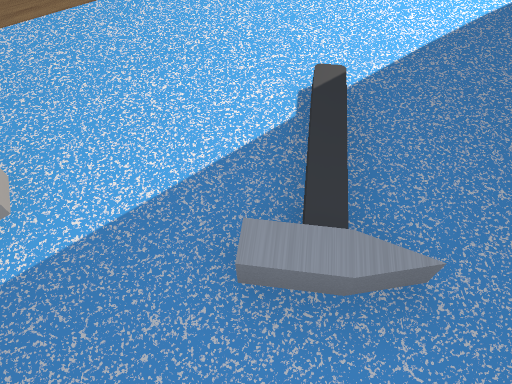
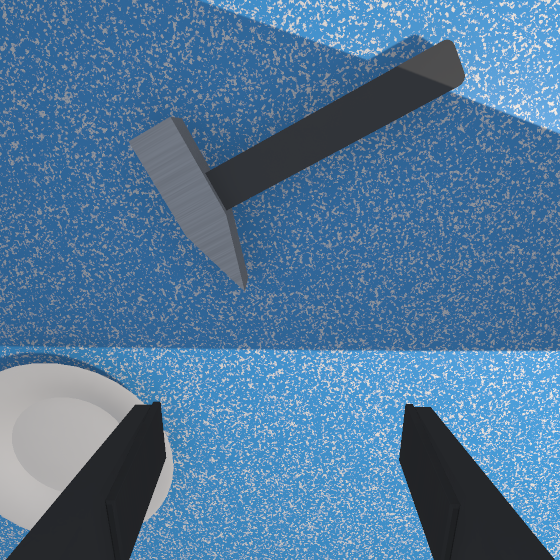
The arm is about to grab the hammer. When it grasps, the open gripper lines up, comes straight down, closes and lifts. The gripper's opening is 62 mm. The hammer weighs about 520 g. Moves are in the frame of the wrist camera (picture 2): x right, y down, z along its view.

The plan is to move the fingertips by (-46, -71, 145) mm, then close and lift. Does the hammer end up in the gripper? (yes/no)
yes
